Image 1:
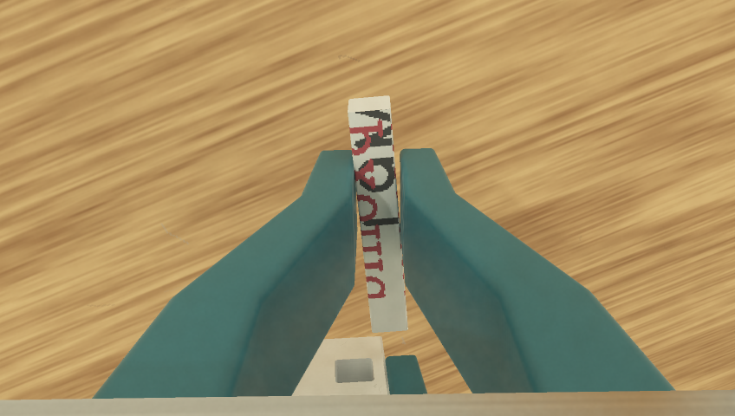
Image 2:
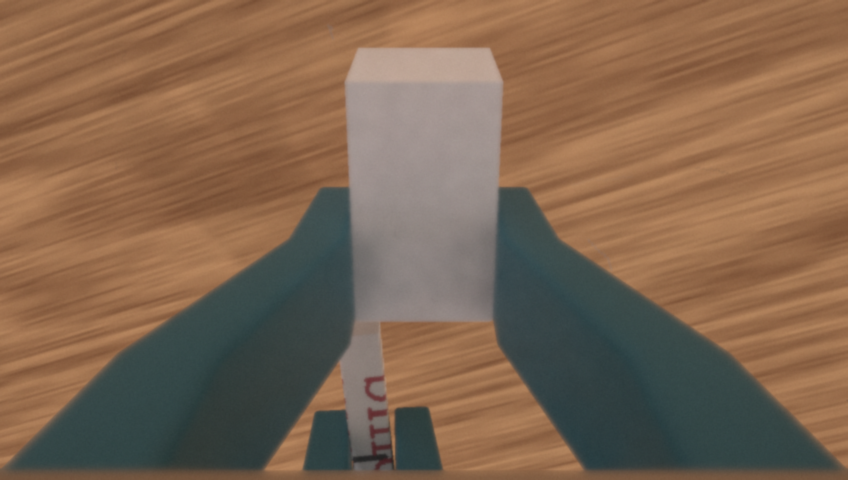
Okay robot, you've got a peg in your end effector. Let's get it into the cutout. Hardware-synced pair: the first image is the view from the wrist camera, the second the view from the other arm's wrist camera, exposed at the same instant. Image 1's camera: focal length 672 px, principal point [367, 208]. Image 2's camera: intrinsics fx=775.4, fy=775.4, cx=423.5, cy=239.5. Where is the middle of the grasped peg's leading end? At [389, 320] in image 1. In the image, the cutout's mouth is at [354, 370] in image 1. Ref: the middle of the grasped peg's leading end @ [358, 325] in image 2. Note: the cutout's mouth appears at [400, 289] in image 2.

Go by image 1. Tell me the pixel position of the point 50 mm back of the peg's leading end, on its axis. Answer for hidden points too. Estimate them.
[373, 145]
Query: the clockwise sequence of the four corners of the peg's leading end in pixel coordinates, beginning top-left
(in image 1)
[371, 311], [406, 308], [408, 330], [371, 333]
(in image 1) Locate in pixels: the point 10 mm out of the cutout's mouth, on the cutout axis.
[353, 338]
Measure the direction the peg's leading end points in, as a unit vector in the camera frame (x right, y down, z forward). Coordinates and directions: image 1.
[0.09, 0.88, 0.46]
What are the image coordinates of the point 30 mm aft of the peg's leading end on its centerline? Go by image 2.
[370, 437]
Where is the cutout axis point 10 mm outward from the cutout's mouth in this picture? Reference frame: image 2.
[401, 329]
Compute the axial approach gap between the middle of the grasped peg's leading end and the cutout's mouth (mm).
11.9 mm
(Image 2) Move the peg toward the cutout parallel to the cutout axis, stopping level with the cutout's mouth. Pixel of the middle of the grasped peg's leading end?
[356, 279]
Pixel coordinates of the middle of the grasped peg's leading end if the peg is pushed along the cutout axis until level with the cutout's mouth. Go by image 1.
[389, 357]
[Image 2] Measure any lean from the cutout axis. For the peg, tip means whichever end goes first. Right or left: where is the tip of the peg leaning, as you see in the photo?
left
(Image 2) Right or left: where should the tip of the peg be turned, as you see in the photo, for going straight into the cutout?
right
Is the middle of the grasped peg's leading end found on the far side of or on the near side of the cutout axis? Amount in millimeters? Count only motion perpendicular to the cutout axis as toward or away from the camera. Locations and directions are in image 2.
far side, 5.2 mm
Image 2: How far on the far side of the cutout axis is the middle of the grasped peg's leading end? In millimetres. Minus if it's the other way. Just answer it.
5.2
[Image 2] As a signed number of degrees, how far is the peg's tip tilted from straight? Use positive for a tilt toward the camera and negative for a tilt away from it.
-5°
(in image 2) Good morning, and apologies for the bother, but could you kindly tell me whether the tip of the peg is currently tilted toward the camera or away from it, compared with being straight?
Away
